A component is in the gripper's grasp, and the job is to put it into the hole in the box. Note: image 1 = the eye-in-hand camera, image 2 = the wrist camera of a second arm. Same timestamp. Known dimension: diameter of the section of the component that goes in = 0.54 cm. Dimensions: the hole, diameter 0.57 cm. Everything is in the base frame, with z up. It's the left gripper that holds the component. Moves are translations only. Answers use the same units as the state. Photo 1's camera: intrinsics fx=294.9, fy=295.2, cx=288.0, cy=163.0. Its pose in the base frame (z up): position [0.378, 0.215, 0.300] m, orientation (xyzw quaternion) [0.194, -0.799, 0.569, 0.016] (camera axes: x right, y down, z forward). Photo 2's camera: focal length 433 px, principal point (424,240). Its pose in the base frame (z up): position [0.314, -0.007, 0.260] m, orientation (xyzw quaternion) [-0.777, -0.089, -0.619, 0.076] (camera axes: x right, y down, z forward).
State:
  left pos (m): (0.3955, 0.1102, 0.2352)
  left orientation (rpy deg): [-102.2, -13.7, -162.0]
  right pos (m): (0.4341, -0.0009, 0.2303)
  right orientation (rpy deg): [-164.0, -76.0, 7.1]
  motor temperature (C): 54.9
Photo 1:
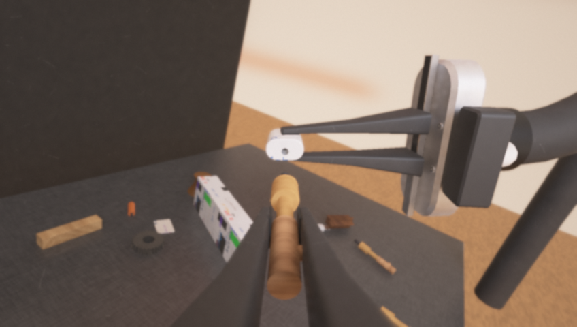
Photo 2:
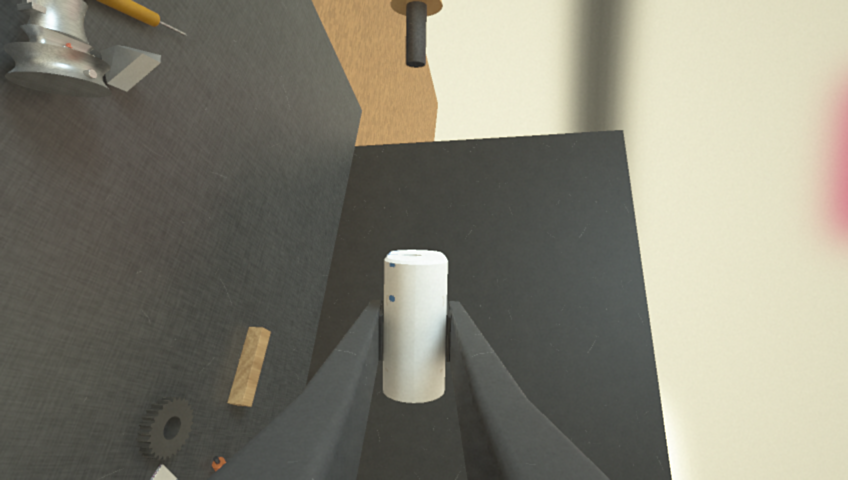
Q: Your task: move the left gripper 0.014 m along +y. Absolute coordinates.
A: (0.3955, 0.1242, 0.2352)
